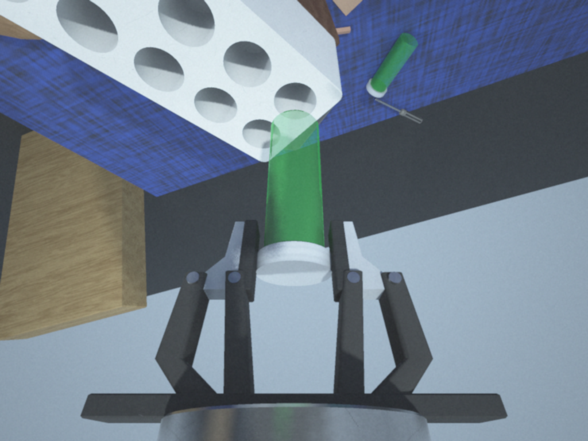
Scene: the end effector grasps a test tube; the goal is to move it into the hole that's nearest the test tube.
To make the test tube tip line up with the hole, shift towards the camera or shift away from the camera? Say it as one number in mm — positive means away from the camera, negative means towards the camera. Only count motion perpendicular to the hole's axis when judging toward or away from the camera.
10.2

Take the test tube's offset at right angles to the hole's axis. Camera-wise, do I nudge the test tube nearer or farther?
farther

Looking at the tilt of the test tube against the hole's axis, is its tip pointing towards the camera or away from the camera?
Towards
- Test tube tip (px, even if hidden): (294, 127)
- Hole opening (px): (295, 102)
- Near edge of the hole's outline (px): (295, 82)
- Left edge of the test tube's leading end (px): (273, 127)
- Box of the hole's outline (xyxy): [273, 82, 316, 119]
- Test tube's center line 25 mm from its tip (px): (294, 162)
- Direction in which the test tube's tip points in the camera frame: [0.01, -0.87, 0.49]
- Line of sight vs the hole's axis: 37 degrees
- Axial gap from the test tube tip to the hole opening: 35.6 mm
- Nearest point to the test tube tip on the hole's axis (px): (295, 141)
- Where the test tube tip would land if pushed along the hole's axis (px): (294, 87)
